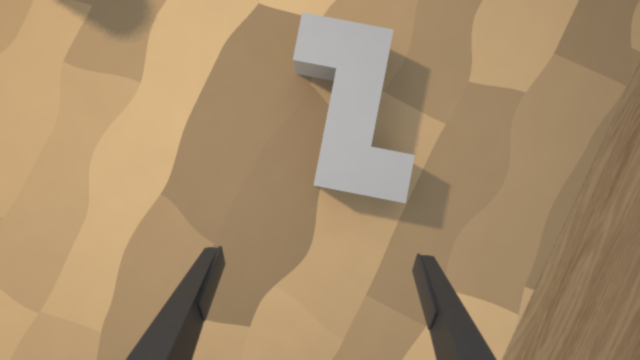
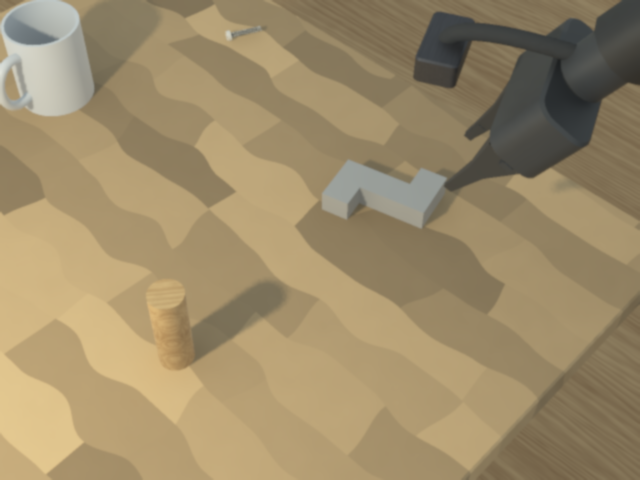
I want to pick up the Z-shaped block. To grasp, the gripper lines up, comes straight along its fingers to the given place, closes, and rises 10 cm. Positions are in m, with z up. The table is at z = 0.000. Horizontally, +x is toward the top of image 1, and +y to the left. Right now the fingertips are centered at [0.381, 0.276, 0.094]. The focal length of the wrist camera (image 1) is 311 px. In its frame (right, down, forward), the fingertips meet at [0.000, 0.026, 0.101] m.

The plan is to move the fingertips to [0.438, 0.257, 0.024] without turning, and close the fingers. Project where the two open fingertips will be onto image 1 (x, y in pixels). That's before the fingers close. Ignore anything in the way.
[297, 123] and [410, 127]

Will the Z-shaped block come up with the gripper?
No
